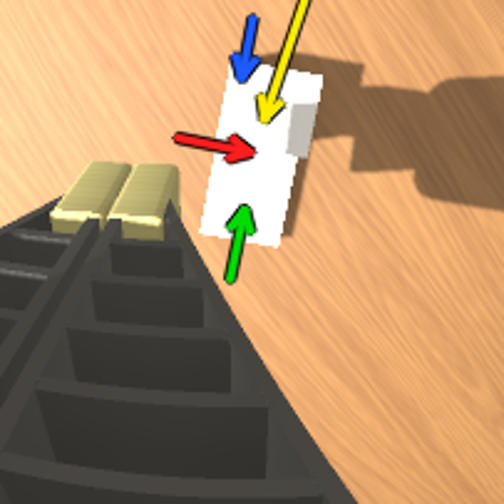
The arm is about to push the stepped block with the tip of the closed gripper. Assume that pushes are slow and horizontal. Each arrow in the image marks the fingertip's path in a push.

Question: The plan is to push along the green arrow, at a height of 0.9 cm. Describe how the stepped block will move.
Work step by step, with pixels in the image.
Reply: The push goes from (230, 279) to (244, 209).
In the image, it goes mostly up.
The center of mass is at (261, 132).
The push's line passes through the center of mass.
Pushing up, through the center of mass, slides it with almost no turn.
Answer: It slides along with almost no turn.
